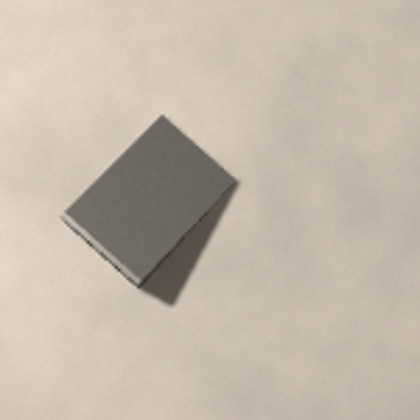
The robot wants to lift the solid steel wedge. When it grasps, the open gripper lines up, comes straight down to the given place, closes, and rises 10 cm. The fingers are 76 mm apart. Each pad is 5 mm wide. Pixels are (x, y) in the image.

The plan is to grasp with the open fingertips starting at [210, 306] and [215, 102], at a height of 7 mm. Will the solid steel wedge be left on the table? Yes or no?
Yes
